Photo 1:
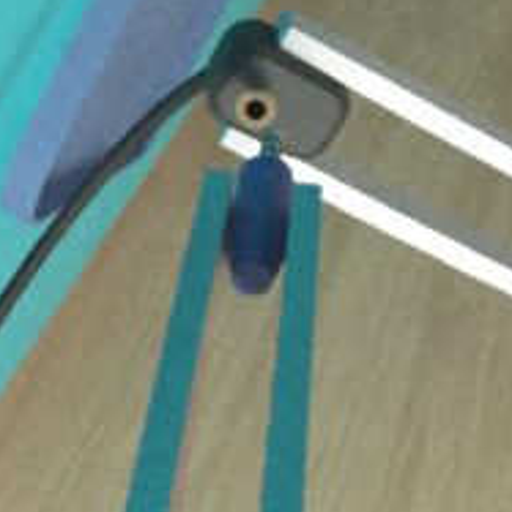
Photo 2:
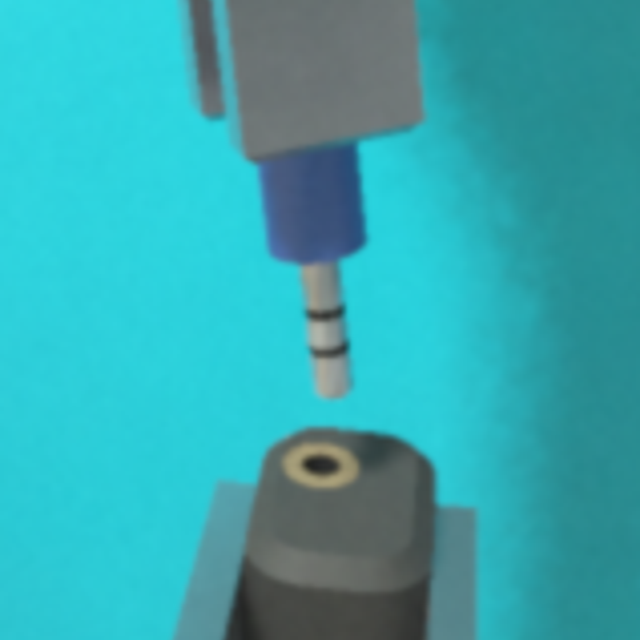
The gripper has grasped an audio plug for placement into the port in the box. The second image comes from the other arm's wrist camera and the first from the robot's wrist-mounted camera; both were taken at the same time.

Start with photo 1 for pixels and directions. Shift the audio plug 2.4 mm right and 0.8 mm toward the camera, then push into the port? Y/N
No. That move goes the wrong way. Swing the audio plug's tail end 8.8 deg right and 6.3 deg toward the camera, pivoting on its leading end. Move the audio plug 2.4 mm left and 0.8 mm toward the camera. Then slide it straight in.
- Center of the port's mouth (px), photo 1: (255, 109)
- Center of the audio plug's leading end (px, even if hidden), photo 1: (273, 132)
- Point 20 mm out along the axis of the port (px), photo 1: (261, 155)
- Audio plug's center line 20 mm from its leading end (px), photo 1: (263, 199)
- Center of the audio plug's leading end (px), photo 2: (334, 392)
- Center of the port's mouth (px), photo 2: (321, 465)
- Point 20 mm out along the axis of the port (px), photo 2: (336, 271)
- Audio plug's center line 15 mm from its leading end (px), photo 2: (316, 233)
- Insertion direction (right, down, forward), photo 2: [-0.11, 0.92, 0.37]
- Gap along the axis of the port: 9.4 mm
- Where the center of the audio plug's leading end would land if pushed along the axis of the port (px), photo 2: (327, 481)
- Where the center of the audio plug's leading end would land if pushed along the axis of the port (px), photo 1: (270, 112)

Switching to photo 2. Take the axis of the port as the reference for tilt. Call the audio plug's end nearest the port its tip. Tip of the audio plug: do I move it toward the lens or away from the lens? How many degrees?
Away from the lens, 3.6°

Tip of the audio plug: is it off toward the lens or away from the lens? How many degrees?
Toward the lens, 3.6°
